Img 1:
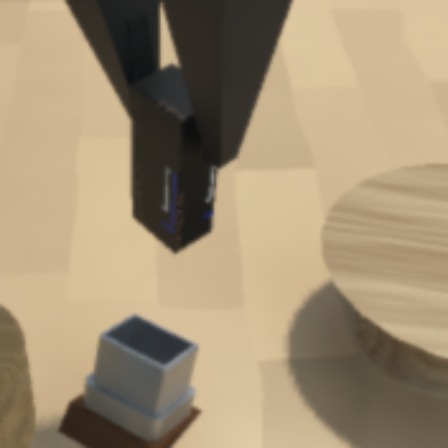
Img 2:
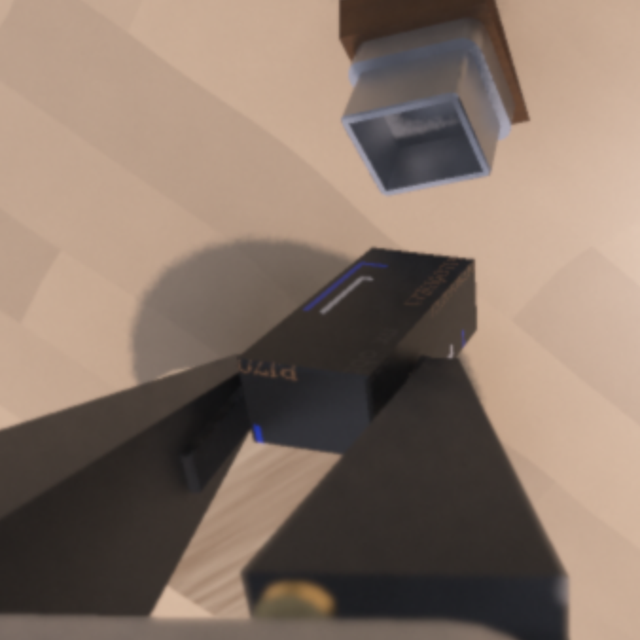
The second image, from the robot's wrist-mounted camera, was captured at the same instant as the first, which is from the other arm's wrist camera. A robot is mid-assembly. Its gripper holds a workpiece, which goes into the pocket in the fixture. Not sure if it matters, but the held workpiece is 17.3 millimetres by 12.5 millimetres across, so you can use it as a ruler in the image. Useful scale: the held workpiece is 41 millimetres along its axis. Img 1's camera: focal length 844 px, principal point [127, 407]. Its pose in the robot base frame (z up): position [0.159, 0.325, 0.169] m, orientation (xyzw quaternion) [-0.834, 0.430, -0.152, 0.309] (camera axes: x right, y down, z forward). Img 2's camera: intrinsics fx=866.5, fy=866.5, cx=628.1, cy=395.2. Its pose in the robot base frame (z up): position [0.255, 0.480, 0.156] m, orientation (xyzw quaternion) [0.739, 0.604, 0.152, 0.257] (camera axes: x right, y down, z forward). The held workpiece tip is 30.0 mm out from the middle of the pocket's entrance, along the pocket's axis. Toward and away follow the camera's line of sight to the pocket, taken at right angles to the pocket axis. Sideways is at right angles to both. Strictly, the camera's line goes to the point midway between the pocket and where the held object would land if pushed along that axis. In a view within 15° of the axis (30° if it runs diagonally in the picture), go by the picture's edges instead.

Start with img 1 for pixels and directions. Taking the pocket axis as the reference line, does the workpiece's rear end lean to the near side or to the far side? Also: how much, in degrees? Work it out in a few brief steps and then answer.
If it were straight, the workpiece would be seen about 66° from end-on
It's seen about 46° from end-on
Its rear end leans 66 - 46 = 20° to the near side, so its tip points to the far side
=> near side, 20 degrees
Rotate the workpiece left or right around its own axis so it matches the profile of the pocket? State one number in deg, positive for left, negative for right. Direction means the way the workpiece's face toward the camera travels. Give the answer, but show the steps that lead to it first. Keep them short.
Across its tip, its midline runs from [154, 235] to [188, 215]
Matched to the pocket, that would run from [158, 238] to [183, 212]
So it's rolled about 15° left
=> -15
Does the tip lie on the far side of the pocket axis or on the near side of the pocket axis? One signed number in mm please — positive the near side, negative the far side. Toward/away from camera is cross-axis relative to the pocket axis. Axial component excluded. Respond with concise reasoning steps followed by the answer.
Img 1: tip at [171, 225], pocket at [149, 339]
Img 2: tip at [426, 287], pocket at [417, 148]
Let g be the gap along the axis, d the offset away from img 1's camera, and s the offset to the right in img 1
s ≈ -0.1 mm
In img 1 it looks 30.1 mm out along the axis: 0.85 g + 0.52 d = 30.1
In img 2 it looks 7.8 mm across the axis (right is positive): 0.91 d - 0.41 s = 7.8
Solving: g = 30.2 mm, d = 8.5 mm
=> -8.5
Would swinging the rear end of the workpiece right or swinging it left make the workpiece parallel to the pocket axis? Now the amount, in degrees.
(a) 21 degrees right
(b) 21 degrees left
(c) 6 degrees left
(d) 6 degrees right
d
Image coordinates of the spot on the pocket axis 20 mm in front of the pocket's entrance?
[162, 274]
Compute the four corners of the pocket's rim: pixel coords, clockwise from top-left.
[104, 335], [135, 315], [193, 344], [165, 365]
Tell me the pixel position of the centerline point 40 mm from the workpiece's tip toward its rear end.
[176, 92]
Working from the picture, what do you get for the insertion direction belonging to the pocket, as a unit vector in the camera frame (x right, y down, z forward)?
[-0.15, 0.79, 0.59]
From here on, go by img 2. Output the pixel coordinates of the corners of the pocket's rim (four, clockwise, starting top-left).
[348, 123], [452, 100], [483, 171], [385, 191]
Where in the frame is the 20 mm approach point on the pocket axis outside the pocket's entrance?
[396, 217]
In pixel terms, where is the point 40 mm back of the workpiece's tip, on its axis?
[309, 410]
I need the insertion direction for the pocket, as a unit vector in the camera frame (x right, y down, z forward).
[0.02, -0.77, 0.64]
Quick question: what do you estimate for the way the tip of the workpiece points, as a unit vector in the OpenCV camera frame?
[0.17, -0.49, 0.85]
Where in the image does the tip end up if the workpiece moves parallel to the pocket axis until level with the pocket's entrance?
[454, 177]
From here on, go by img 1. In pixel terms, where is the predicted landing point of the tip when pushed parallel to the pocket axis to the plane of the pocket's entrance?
[152, 324]
